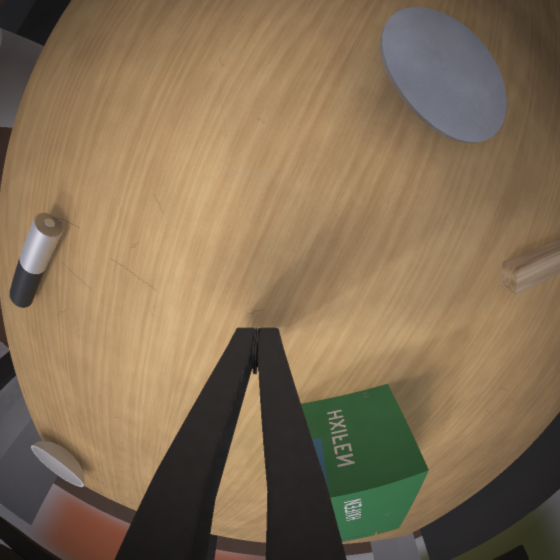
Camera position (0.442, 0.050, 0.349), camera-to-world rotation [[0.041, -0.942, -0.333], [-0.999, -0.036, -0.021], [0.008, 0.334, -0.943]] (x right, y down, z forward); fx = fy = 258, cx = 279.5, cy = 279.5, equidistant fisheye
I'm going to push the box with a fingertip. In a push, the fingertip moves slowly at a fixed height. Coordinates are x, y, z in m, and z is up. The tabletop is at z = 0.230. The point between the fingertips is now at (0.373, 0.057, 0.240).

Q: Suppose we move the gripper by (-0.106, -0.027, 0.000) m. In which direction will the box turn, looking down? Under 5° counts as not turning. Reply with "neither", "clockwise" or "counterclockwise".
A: counterclockwise

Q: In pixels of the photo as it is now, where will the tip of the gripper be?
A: (295, 454)

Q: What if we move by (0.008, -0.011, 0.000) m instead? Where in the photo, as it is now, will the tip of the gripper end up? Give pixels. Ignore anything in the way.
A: (280, 323)

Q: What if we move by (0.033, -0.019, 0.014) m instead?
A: (304, 287)
